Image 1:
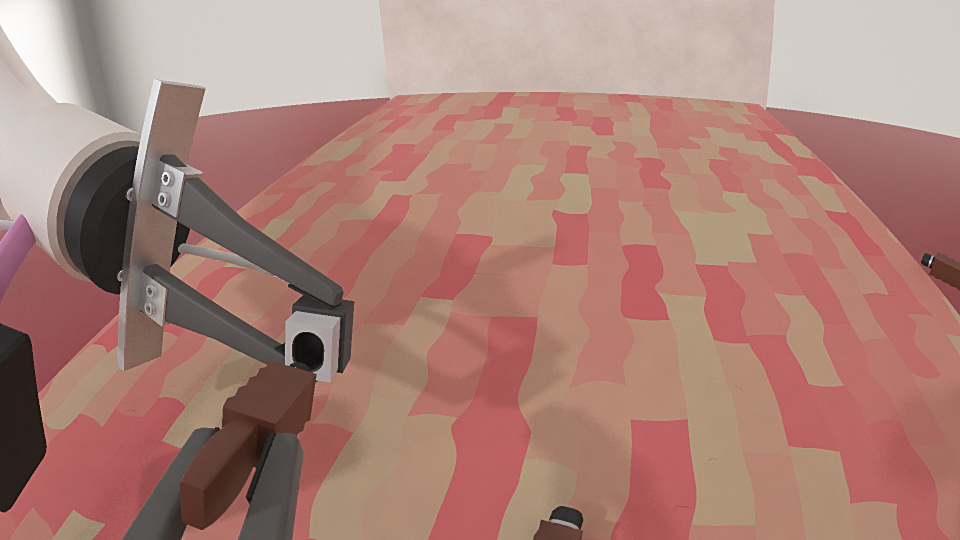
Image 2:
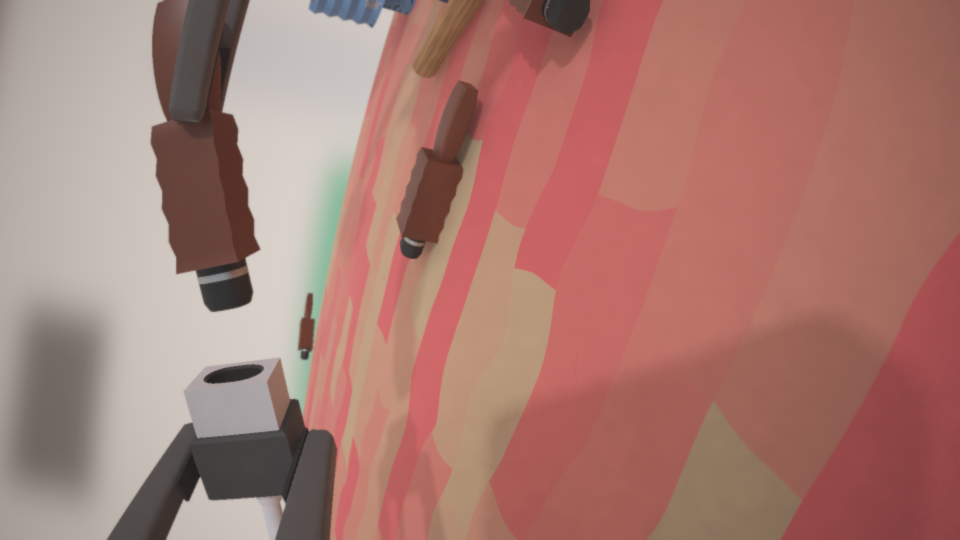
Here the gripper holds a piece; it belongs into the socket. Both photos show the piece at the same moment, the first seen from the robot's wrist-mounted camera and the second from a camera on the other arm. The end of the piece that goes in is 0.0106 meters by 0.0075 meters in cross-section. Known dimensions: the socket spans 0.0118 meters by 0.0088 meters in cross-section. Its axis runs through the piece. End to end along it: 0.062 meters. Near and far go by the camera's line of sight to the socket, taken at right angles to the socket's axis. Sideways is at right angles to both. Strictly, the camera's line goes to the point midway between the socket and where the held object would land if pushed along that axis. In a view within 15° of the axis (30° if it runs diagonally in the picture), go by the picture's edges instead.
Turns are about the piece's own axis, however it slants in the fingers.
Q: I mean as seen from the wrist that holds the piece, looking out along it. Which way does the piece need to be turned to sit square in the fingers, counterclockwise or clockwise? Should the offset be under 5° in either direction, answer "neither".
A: Counterclockwise
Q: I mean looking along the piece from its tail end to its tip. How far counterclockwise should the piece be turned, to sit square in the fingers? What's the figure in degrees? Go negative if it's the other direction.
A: 15
